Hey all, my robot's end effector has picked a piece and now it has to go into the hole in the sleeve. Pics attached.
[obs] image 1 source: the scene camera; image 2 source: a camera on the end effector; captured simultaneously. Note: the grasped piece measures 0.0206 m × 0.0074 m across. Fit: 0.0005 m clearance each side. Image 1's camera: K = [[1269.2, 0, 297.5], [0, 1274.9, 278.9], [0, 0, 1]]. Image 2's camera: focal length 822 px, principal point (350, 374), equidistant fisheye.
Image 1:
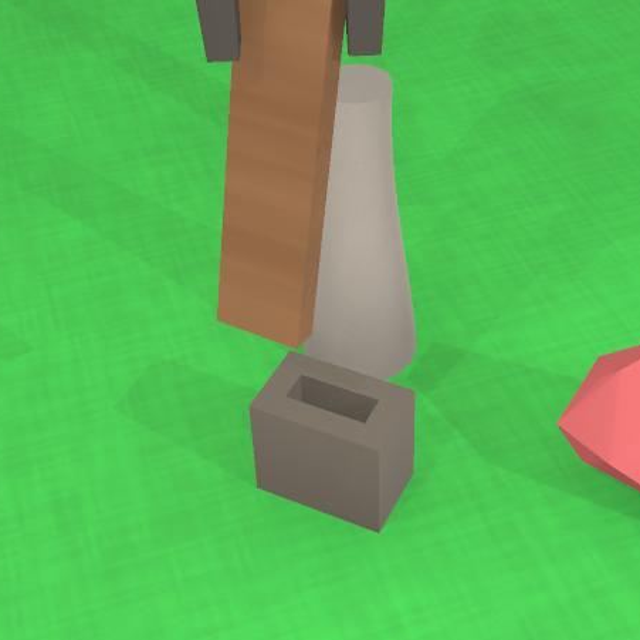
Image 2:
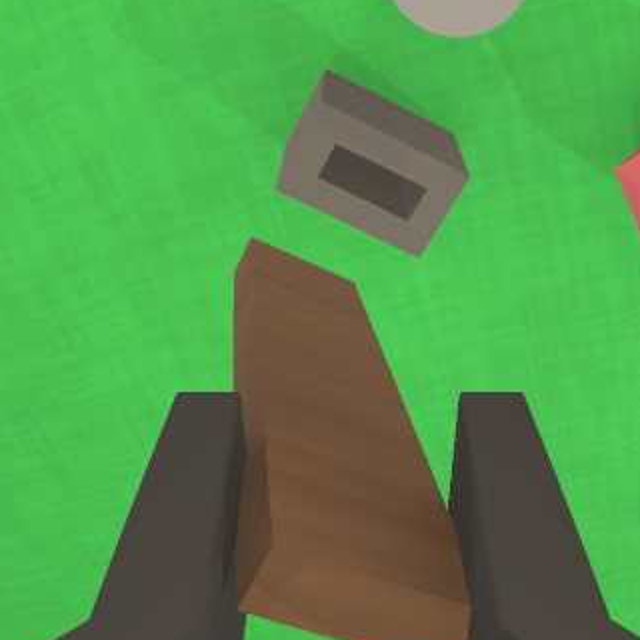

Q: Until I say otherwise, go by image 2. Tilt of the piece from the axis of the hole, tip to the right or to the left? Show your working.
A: Tip at (294, 277)
50 mm back along its center line: (321, 404)
If it were straight, that would be at (272, 456)
The difference has a component of 48.1 px to the right
At about 7.86 px/mm, that's 48.1 / 7.86 = 6.1 mm
Its tail end leans asin(6.1 / 50) = 7° that way, so its tip points to the left
Final answer: Left
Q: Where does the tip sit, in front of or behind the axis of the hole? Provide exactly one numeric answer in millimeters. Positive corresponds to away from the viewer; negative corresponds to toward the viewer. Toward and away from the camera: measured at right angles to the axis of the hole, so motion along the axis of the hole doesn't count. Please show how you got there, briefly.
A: Image 2: tip at (294, 277), hole at (372, 182)
Image 1: tip at (264, 327), hole at (332, 398)
Let g be the gap along the axis, d the offset away from image 2's camera, and s the offset to the right in image 2
s ≈ -14.5 mm
In image 2 it looks 15.9 mm out along the axis: 0.36 g + 0.93 d + 0.11 s = 15.9
In image 1 it looks 16.6 mm out along the axis: 0.7 g - 0.71 d - 0.03 s = 16.6
Solving: g = 30.3 mm, d = 7.1 mm
Final answer: 7.1
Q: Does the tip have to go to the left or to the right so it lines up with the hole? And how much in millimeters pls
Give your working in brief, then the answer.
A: Tip at (294, 277), hole at (372, 182)
Gap along the axis ≈ 30.4 mm
Pushed straight in, it lands at (302, 211)
Its miss has a component of 68.7 px to the left
Scale that way ≈ 4.75 px/mm
Offset = 68.7 / 4.75 = 14.5 mm
Final answer: 14.5 mm right
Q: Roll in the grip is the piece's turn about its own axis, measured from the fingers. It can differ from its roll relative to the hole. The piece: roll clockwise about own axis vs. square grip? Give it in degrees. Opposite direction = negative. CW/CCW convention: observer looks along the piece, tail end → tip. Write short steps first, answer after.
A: Across its tip, its midline runs from (242, 254) to (344, 299)
Square in the fingers, that would run from (237, 280) to (351, 274)
So it's rolled about 27° clockwise
Final answer: 27
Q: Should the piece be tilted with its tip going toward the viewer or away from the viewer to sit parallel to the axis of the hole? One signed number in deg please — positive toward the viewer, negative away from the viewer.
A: 9
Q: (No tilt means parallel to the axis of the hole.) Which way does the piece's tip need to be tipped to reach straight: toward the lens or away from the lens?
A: Toward the lens, by 9°.
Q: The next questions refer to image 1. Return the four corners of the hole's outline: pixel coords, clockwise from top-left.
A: (301, 374), (379, 400), (364, 423), (285, 396)
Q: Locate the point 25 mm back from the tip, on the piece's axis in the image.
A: (272, 230)
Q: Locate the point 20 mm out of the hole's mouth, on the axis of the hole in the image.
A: (329, 338)
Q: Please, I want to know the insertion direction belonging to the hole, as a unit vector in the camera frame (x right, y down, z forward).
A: [0.05, 0.76, 0.65]
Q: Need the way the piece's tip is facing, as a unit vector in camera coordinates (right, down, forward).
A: [-0.08, 0.85, 0.52]
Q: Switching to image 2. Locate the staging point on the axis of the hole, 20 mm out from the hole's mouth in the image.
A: (375, 220)
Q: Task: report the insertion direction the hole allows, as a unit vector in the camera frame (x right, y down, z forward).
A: [0.00, -0.56, 0.83]
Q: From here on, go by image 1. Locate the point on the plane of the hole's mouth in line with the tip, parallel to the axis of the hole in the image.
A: (272, 420)
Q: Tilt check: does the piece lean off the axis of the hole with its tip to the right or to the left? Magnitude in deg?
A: 8° left
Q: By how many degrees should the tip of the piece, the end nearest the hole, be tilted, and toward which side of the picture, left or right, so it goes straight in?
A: 8° to the right
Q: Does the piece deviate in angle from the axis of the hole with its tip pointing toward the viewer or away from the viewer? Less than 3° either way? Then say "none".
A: Toward
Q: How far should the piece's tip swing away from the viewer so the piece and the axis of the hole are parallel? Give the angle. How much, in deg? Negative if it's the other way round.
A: 9
